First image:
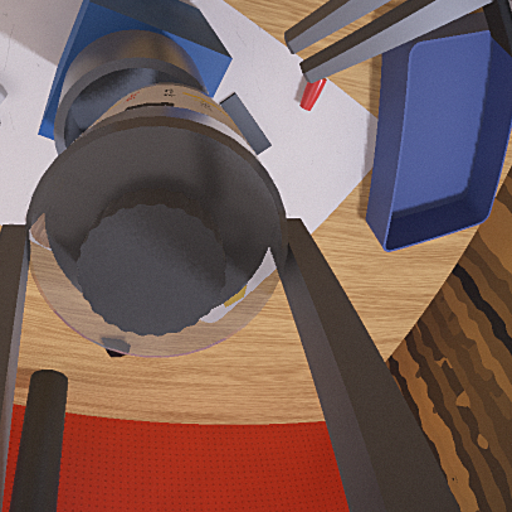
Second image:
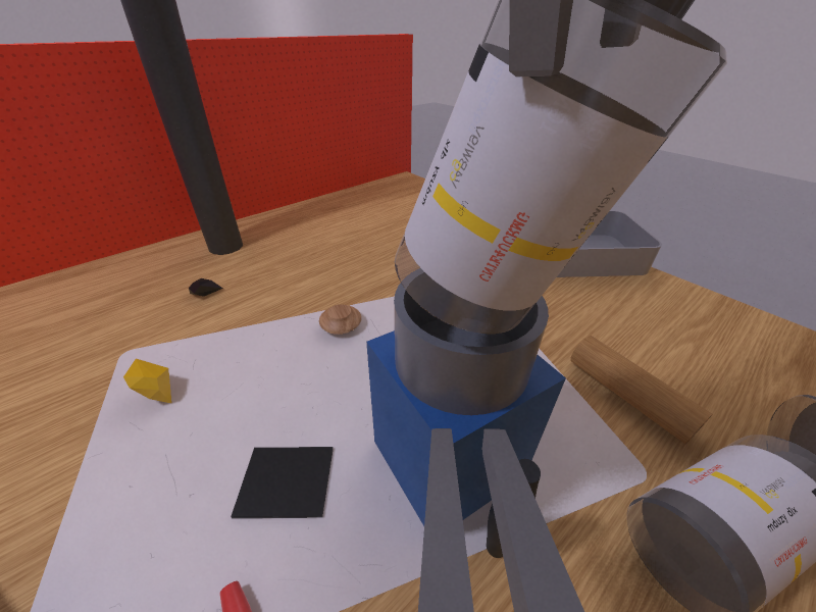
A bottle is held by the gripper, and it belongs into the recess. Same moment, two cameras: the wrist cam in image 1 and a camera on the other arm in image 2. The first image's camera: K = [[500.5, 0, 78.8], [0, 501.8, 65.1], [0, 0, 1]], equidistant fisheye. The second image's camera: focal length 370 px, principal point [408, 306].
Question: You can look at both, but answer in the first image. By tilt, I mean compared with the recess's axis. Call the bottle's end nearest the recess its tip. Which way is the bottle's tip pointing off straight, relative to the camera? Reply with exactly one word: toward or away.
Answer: away
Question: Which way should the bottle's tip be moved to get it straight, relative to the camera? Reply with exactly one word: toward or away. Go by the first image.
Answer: toward
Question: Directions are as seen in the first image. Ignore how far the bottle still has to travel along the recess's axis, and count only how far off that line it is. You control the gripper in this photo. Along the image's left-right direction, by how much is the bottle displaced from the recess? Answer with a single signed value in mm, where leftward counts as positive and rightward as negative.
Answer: -12.5 mm
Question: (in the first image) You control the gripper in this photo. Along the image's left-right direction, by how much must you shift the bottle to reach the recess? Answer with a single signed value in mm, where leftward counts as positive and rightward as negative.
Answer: +12.5 mm
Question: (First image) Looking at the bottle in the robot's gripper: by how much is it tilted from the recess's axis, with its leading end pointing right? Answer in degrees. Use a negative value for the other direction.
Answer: +5
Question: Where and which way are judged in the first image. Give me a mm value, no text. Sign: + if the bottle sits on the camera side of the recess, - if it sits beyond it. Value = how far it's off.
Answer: -2.5
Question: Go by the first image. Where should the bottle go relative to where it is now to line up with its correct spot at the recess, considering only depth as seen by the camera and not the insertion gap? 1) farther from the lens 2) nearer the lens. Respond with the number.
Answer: 2
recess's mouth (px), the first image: [136, 135]
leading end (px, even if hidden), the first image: [166, 155]
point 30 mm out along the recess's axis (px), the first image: [139, 170]
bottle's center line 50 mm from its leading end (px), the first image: [162, 187]
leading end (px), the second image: [459, 282]
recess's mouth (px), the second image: [469, 300]
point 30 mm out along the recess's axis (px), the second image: [477, 248]
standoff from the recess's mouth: 17.4 mm
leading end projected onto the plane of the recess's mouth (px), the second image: [456, 312]
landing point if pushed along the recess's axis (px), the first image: [163, 136]
